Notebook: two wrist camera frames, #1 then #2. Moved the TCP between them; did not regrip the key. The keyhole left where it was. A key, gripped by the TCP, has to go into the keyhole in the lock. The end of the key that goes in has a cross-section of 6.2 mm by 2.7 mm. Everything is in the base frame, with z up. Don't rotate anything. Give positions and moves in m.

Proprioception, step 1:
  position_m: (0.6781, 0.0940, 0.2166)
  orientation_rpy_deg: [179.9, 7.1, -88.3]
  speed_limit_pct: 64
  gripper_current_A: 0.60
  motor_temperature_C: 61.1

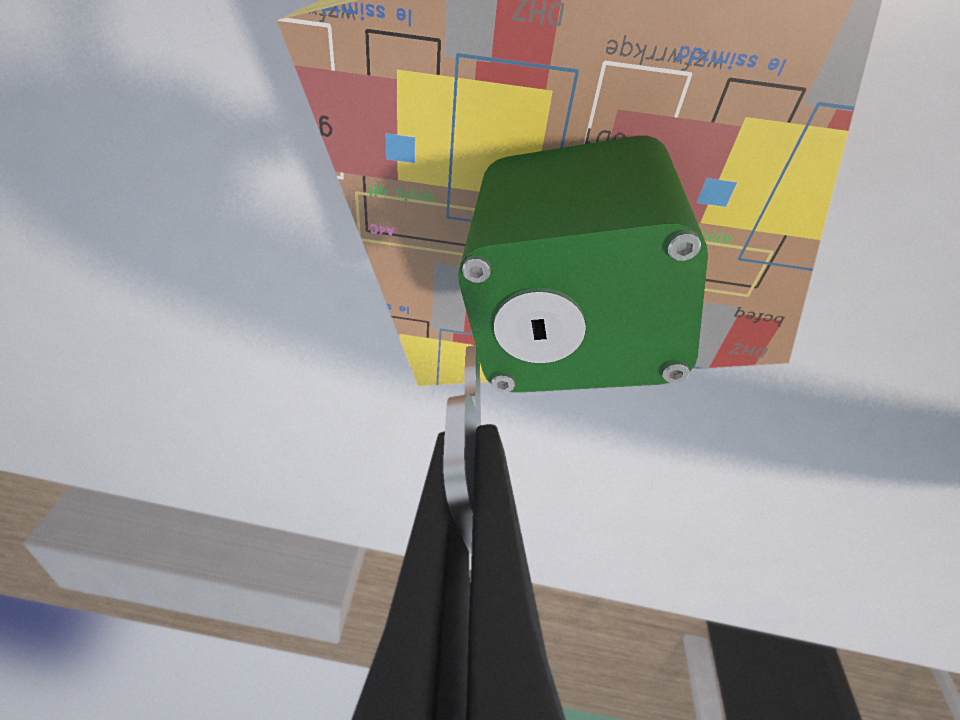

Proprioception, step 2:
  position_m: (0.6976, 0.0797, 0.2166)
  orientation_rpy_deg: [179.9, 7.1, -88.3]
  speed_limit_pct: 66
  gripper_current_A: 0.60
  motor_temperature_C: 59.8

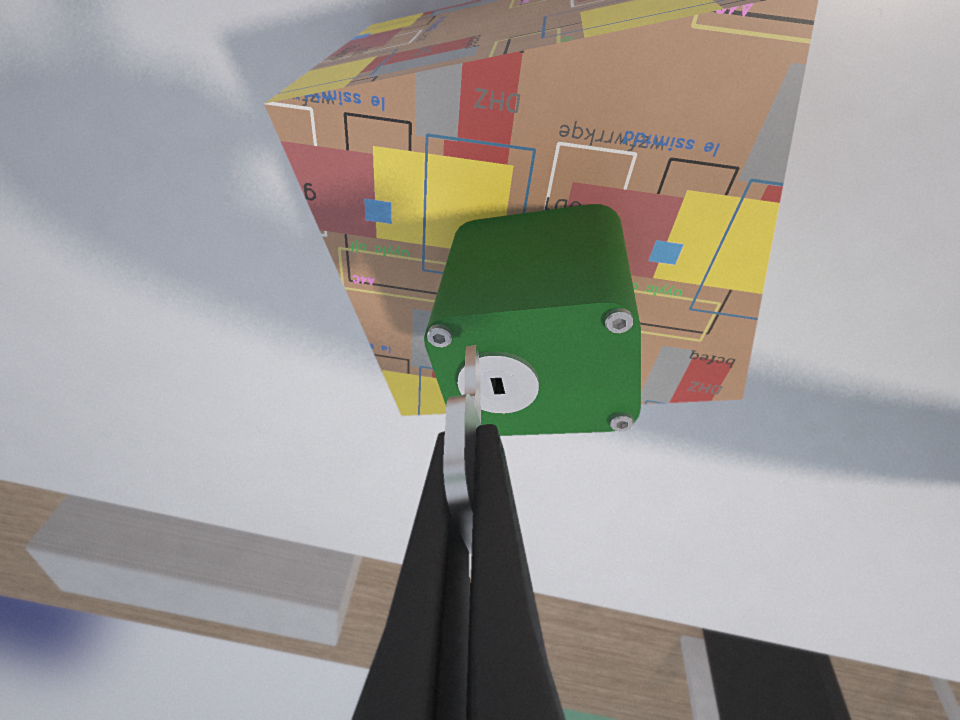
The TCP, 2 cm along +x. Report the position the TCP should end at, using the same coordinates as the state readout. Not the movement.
(0.7176, 0.0797, 0.2166)
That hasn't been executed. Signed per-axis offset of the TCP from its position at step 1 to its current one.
(0.0195, -0.0143, 0.0000)
